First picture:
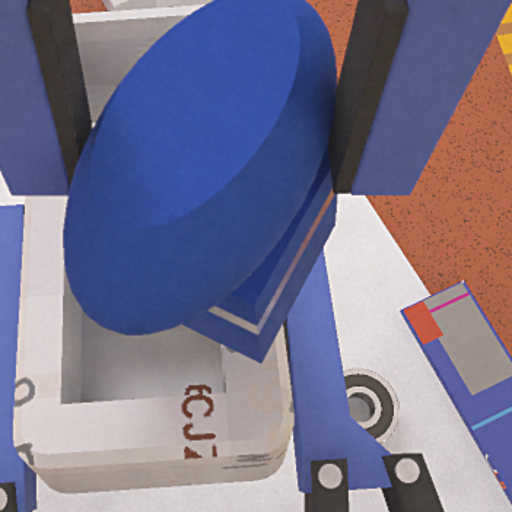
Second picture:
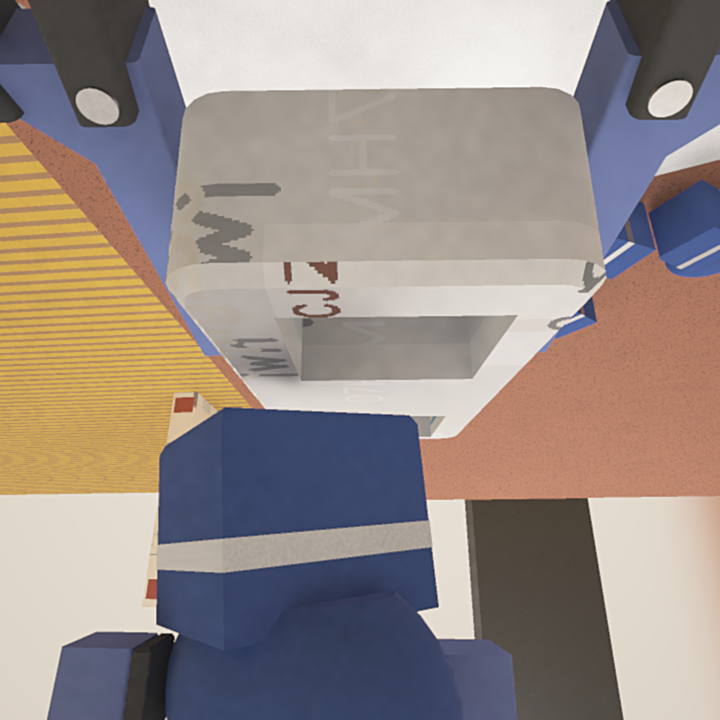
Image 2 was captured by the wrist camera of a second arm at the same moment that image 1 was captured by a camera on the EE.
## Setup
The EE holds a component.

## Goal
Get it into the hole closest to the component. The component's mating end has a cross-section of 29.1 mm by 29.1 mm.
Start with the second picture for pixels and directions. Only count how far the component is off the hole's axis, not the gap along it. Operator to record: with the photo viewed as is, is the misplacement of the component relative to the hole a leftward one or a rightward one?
Leftward

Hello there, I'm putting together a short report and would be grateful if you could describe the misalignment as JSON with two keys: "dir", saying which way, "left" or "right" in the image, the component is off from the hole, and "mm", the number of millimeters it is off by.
{"dir": "left", "mm": 16.1}

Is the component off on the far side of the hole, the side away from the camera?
Yes

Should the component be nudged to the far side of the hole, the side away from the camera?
No

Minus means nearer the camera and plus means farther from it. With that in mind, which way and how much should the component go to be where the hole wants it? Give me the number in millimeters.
-6.8 mm

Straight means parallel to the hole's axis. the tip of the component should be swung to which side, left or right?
right
